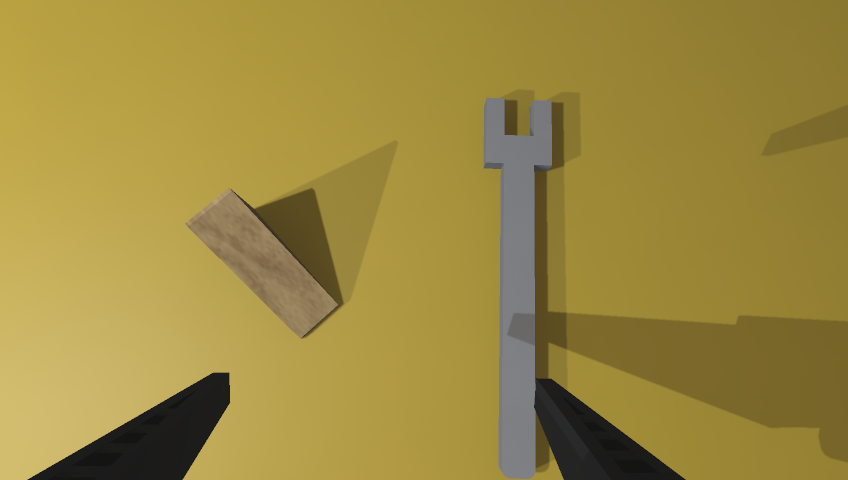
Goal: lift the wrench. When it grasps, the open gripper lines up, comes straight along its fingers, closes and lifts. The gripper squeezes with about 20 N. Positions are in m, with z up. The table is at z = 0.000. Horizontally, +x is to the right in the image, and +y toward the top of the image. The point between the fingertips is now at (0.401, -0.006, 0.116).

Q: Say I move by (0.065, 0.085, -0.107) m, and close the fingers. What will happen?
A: It's held firmly, and lifts cleanly.

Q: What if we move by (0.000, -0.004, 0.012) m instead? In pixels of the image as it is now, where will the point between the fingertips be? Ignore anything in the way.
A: (381, 411)

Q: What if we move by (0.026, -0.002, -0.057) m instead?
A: (456, 381)

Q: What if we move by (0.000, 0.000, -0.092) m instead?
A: (392, 369)

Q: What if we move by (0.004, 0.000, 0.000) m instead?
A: (398, 390)

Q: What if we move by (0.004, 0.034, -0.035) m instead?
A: (399, 279)

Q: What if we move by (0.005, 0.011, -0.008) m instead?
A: (403, 349)

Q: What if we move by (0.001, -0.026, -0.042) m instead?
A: (390, 456)
